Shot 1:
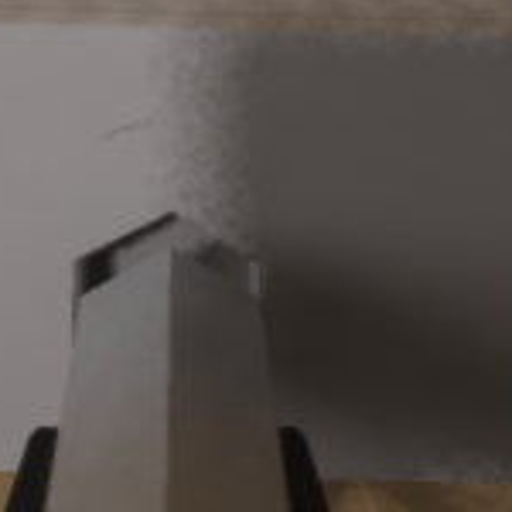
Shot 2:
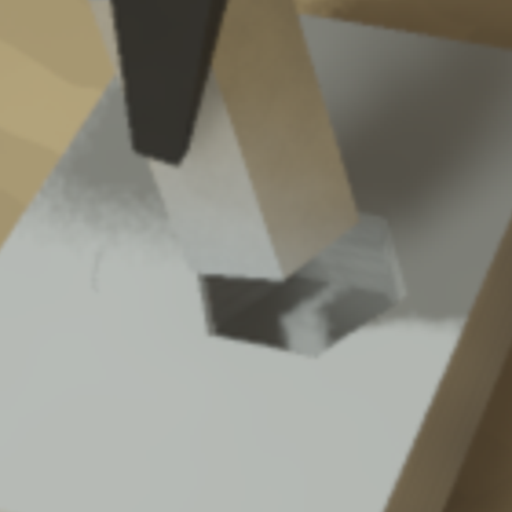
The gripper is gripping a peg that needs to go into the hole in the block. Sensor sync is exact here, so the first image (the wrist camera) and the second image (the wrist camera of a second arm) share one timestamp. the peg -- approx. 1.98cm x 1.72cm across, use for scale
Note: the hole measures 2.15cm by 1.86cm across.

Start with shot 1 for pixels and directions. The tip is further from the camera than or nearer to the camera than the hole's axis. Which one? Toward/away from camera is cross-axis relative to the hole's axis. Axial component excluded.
Nearer

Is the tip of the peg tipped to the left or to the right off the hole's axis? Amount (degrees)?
1° right

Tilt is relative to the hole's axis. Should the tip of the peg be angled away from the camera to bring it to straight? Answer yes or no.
no

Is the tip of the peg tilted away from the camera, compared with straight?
Yes
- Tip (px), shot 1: (170, 349)
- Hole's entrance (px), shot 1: (168, 314)
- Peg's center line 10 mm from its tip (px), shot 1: (169, 421)
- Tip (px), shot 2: (267, 214)
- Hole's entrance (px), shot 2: (299, 275)
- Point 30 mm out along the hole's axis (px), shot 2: (264, 52)
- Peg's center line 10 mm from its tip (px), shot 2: (242, 140)
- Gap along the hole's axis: 8.0 mm
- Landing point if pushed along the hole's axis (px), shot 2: (276, 270)
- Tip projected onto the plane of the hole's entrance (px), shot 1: (170, 292)
